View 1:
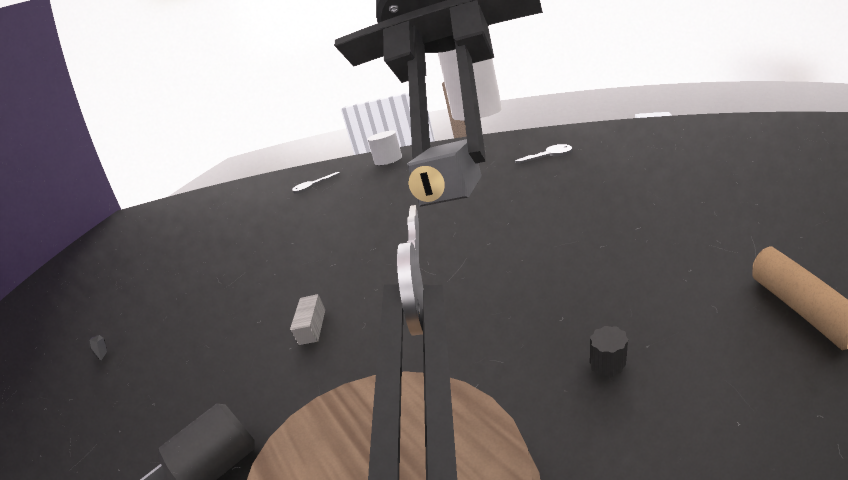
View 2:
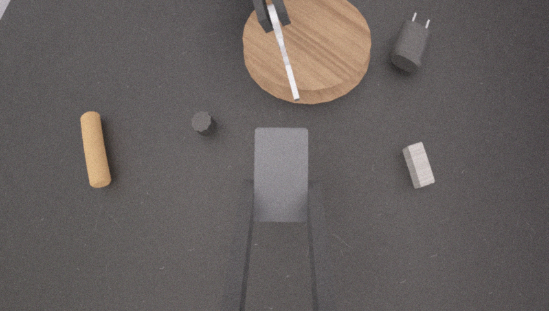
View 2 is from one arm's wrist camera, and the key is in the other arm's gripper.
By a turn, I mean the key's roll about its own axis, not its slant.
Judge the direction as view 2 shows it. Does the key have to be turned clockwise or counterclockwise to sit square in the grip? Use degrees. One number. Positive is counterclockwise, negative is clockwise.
11

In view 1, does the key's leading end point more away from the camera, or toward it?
Away

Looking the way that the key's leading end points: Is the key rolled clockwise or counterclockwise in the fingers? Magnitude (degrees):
Counterclockwise, 11°

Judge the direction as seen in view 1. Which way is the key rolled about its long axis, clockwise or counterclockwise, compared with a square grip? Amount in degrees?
Counterclockwise, 11°

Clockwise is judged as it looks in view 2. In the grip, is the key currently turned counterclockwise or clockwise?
Clockwise
